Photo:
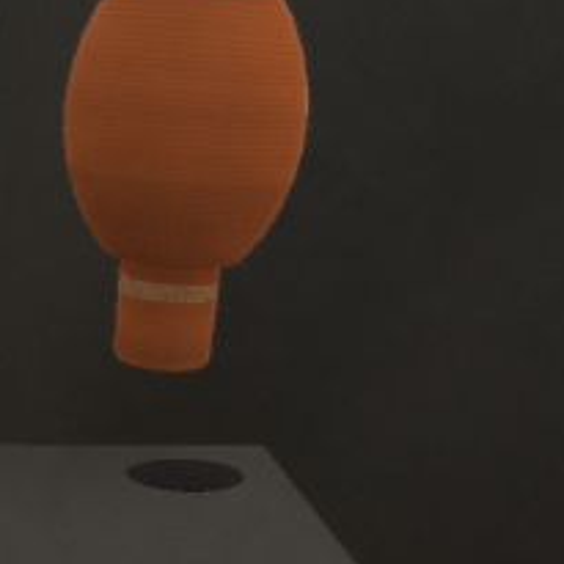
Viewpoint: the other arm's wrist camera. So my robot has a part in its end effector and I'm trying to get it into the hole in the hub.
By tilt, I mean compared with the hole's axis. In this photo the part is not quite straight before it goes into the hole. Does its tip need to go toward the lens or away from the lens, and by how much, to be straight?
Toward the lens, 6°
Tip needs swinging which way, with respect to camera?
Toward the camera.
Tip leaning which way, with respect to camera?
Away from the camera.
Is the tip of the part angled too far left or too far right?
Too far left
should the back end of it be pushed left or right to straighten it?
left
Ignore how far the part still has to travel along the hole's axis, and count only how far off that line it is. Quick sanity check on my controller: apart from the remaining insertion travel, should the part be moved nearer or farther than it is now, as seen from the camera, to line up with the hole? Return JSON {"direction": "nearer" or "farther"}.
{"direction": "nearer"}
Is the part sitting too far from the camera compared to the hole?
Yes
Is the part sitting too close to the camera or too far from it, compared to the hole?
Too far
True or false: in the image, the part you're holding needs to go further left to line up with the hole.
False
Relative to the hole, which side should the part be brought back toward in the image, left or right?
Right
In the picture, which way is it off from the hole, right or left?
left
